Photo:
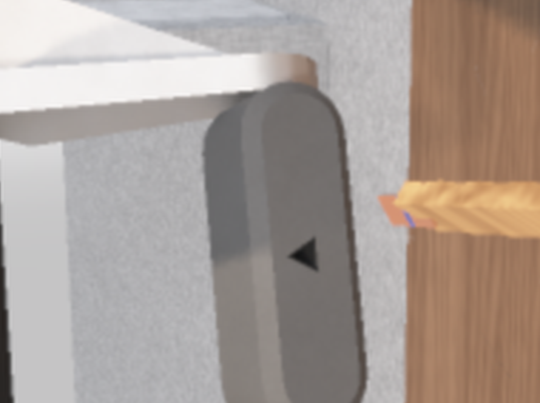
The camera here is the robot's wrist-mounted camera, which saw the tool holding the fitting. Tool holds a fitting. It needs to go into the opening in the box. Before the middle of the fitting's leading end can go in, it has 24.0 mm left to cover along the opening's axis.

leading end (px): (391, 205)
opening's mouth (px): (307, 255)
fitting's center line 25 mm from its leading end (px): (513, 209)
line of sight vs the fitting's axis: 25°
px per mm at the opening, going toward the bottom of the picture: 8.4
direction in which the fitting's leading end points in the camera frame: [-0.54, 0.01, 0.84]
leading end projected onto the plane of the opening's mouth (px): (306, 229)
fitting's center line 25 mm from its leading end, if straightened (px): (511, 171)

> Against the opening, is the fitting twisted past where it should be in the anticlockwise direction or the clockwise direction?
clockwise

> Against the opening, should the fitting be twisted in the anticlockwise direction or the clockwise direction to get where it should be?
anticlockwise

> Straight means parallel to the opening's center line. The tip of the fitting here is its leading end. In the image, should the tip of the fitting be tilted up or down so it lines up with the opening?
down

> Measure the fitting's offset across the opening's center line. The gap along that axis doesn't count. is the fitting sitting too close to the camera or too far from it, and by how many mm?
too far from the camera, 0.7 mm

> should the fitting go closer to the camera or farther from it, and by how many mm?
closer to the camera, 0.7 mm

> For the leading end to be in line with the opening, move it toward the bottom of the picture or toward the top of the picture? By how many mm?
down, 3.0 mm

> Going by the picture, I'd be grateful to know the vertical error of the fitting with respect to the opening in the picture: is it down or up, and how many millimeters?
Up, 3.0 mm
